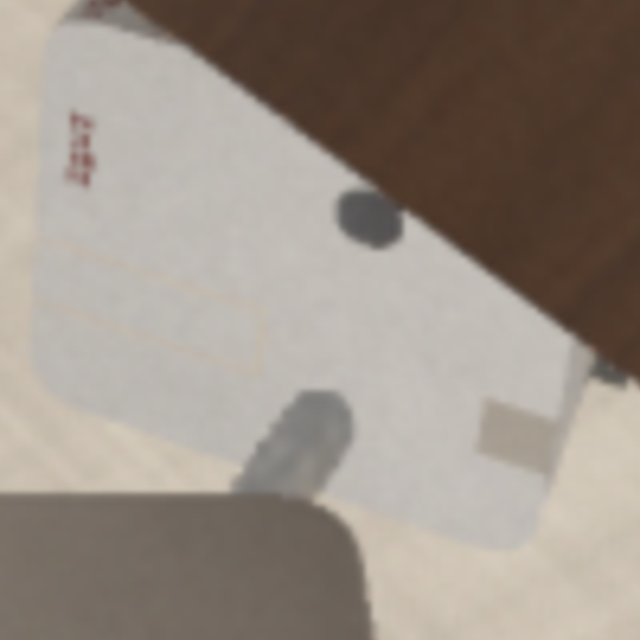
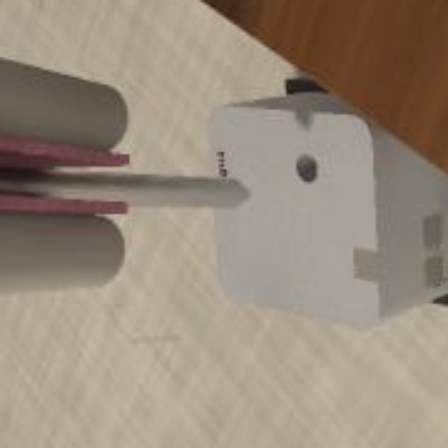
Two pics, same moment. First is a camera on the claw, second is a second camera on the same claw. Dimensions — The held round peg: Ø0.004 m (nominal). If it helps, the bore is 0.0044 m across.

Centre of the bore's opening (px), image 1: (369, 218)
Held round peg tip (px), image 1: (335, 401)
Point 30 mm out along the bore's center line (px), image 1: (189, 589)
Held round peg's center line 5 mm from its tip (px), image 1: (304, 447)
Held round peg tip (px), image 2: (246, 194)
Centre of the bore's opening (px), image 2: (306, 168)
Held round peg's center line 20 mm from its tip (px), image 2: (114, 189)
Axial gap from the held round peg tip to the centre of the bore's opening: 14.1 mm
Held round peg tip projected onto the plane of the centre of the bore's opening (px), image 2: (319, 175)
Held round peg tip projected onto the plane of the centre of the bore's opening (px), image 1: (408, 241)
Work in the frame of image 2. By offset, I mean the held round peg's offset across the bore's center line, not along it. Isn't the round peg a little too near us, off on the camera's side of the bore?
Yes
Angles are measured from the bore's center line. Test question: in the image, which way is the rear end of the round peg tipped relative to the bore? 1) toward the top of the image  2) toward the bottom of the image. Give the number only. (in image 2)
1
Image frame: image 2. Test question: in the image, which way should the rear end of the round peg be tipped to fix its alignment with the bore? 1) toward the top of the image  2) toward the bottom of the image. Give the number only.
2
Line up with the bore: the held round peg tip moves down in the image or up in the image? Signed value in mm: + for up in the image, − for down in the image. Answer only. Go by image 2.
1.4
